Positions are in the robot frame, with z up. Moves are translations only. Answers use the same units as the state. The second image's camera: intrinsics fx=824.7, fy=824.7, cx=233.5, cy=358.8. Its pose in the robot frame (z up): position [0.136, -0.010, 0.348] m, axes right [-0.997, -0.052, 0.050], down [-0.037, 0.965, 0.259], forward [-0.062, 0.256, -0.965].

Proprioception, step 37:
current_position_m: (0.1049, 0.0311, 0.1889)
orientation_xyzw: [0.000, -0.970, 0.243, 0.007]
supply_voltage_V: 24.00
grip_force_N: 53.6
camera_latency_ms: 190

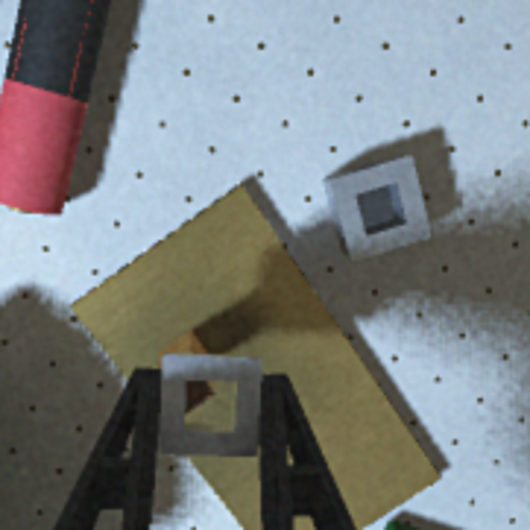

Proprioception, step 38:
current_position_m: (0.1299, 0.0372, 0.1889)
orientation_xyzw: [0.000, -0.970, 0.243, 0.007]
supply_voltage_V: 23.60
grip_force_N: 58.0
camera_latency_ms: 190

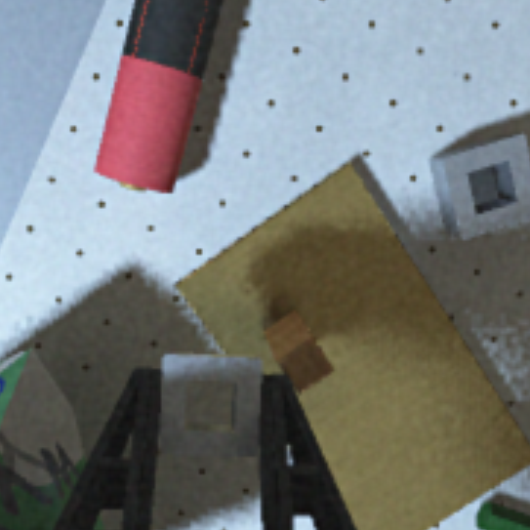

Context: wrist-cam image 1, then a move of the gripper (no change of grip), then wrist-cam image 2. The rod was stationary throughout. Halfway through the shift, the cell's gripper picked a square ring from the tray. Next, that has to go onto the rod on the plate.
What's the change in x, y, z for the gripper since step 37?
(0.0250, 0.0061, 0.0000)
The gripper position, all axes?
(0.1299, 0.0372, 0.1889)
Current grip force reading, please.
58.0 N
